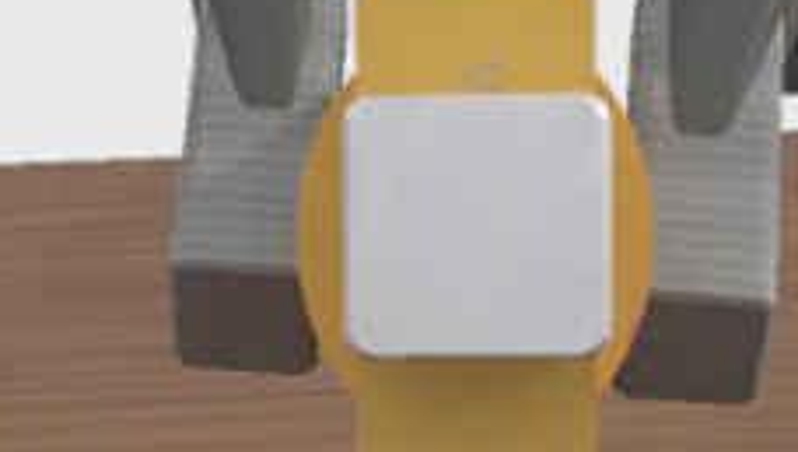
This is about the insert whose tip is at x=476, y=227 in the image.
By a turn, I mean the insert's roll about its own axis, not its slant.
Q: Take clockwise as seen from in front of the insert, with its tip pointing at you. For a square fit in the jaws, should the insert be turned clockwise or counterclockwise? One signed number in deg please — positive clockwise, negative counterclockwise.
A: 4
